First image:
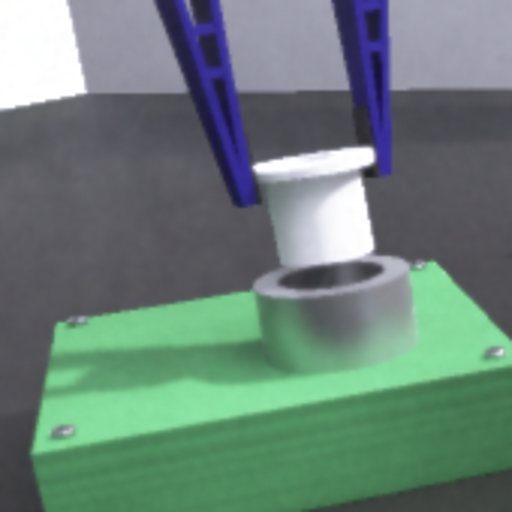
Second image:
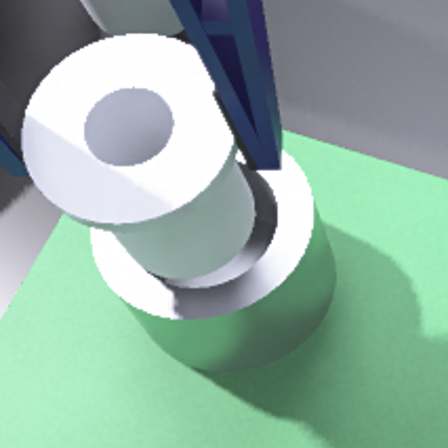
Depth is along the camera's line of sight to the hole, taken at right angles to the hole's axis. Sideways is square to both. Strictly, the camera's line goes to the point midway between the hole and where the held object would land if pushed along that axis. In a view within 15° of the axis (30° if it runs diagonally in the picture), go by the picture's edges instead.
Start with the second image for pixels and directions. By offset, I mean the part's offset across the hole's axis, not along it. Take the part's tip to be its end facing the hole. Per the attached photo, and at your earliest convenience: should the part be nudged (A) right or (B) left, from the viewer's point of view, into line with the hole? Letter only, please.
A
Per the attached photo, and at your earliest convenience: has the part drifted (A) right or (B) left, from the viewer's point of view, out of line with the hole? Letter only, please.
B
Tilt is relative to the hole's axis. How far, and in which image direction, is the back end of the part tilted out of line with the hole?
2° to the left
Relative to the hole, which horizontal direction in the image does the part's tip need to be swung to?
Left
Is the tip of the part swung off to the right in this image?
Yes.
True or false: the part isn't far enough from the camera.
True
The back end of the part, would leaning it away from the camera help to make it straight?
Yes
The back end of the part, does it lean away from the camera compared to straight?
No
